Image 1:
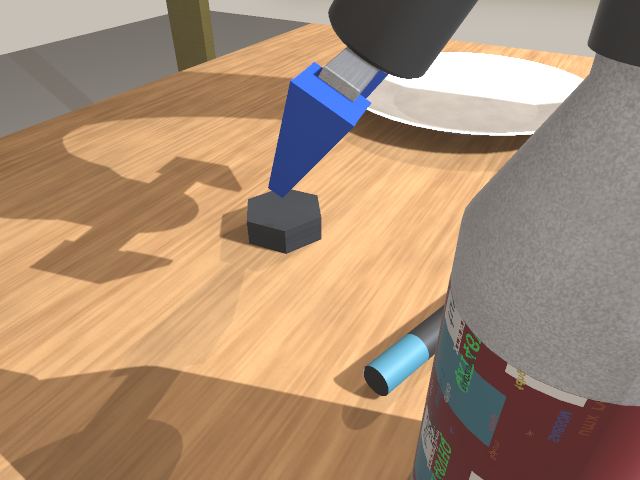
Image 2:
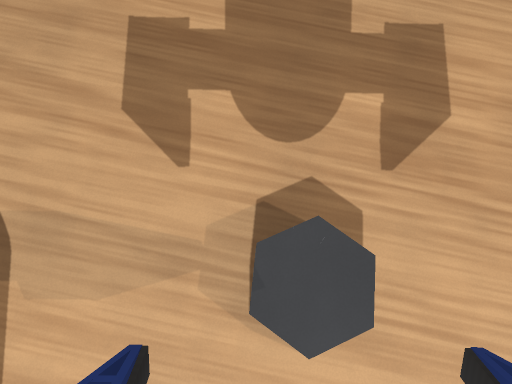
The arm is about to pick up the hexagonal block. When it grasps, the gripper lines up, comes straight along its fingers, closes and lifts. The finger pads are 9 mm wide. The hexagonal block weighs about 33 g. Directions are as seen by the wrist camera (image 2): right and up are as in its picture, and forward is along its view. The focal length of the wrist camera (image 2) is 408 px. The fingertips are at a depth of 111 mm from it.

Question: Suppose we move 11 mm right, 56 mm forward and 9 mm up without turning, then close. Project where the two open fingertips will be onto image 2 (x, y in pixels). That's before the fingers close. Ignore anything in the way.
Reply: [212, 281] and [420, 284]

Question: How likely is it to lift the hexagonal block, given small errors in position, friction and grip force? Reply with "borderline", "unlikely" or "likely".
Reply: likely
